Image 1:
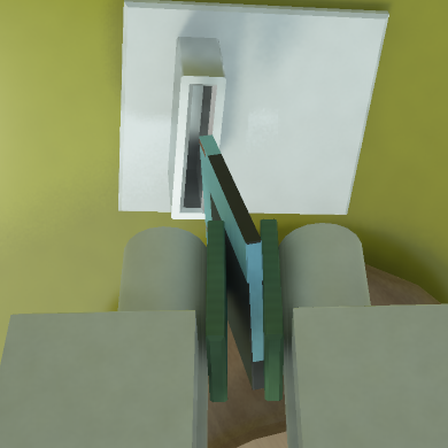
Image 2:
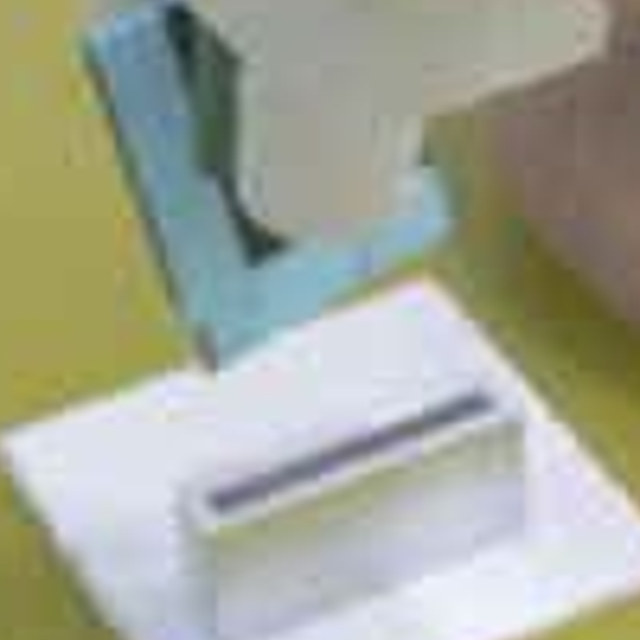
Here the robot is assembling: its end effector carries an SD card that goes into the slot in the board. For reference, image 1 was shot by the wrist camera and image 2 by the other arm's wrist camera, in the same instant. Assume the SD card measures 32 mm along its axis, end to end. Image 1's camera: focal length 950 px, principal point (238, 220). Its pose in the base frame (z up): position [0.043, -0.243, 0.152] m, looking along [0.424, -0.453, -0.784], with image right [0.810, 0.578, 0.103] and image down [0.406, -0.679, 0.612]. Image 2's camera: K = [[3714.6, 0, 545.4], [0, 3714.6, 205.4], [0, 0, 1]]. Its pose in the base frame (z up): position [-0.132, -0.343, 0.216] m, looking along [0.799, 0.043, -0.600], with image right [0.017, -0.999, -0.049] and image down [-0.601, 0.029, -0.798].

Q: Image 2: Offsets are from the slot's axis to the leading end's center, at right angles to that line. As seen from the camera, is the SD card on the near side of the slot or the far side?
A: far
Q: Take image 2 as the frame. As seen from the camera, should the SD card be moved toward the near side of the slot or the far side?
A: near
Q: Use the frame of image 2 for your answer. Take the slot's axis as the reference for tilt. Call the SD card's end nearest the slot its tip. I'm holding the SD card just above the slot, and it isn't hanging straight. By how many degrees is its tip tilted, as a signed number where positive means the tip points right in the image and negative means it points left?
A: 10°
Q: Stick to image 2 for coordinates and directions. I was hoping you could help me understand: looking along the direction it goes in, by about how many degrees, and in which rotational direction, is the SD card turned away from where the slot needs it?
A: 7° counterclockwise
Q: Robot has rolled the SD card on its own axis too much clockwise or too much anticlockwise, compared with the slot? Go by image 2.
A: anticlockwise
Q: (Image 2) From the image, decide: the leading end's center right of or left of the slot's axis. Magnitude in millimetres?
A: 0.6 mm left
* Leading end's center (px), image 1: (210, 202)
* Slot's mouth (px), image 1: (197, 151)
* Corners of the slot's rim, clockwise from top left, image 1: (193, 87), (212, 88), (201, 210), (183, 209)
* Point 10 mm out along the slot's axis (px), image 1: (201, 185)
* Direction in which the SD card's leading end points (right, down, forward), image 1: [-0.22, -0.49, 0.84]
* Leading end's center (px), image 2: (325, 299)
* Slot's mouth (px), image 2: (348, 446)
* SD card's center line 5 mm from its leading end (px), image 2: (309, 250)
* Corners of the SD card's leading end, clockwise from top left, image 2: (195, 369), (438, 221), (452, 231), (209, 379)
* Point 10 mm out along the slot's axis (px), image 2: (338, 352)
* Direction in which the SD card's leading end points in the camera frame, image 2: [0.22, 0.79, 0.57]
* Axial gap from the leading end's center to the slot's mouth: 15.0 mm
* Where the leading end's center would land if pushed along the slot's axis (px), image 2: (340, 440)
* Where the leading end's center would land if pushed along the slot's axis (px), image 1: (203, 150)
